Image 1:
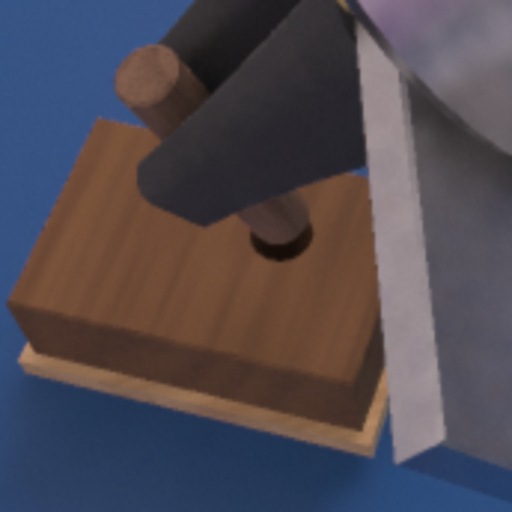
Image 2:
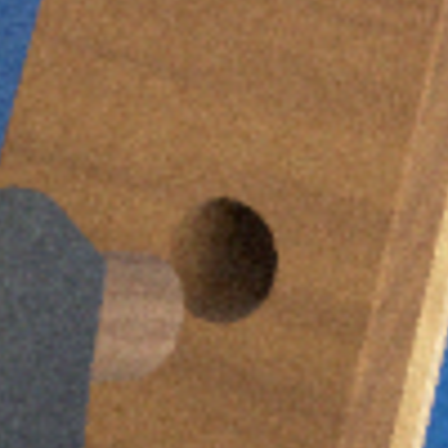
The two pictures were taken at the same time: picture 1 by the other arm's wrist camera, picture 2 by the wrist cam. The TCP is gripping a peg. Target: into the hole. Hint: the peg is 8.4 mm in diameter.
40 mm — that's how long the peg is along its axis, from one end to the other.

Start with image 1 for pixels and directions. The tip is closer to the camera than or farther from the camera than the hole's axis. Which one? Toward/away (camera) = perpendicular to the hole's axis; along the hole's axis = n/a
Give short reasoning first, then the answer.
Image 1: tip at (283, 218), hole at (281, 234)
Image 2: tip at (136, 315), hole at (221, 260)
Let g be the gap along the axis, d the offset away from image 1's camera, and s the offset to the right in image 1
s ≈ 0.7 mm
In image 1 it looks 2.2 mm out along the axis: 0.55 g + 0.83 d = 2.2
In image 2 it looks 6.9 mm out along the axis: 0.45 g - 0.86 d + 0.25 s = 6.9
Solving: g = 8.8 mm, d = -3.2 mm
Answer: closer
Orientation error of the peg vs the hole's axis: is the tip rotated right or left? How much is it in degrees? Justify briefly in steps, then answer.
Tip at (283, 218)
30 mm back along its center line: (185, 116)
If it were straight, that would be at (251, 86)
The difference has a component of 71.5 px left
At about 8.18 px/mm, that's 71.5 / 8.18 = 8.7 mm
Its rear end leans asin(8.7 / 30) = 17° that way, so its tip points right
Answer: 17° right
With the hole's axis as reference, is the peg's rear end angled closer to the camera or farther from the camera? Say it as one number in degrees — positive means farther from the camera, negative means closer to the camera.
-3
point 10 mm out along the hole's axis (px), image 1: (272, 196)
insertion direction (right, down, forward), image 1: [-0.01, 0.48, 0.88]
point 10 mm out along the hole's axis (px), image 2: (166, 298)
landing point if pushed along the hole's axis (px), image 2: (187, 281)
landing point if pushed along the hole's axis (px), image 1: (291, 251)
